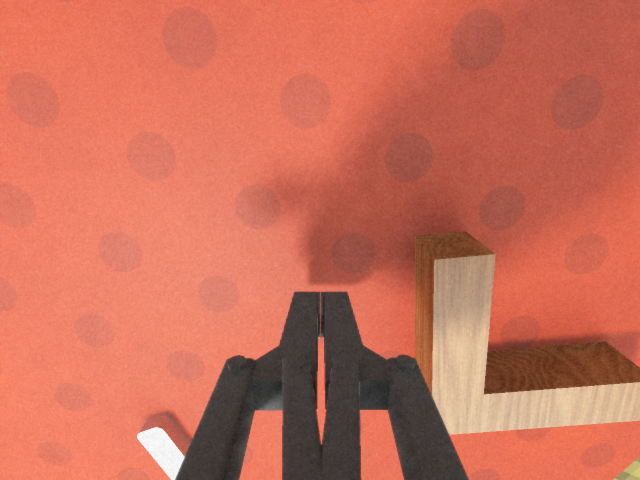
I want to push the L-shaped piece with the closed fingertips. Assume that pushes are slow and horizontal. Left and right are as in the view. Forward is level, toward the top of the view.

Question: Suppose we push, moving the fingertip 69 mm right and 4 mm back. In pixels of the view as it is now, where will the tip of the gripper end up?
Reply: (502, 312)

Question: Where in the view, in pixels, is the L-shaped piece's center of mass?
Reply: (494, 358)

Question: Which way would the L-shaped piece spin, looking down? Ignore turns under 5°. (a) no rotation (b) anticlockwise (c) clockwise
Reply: c

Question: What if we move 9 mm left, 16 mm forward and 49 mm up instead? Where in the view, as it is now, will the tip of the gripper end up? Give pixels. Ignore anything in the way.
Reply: (282, 355)

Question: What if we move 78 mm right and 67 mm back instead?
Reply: (496, 433)
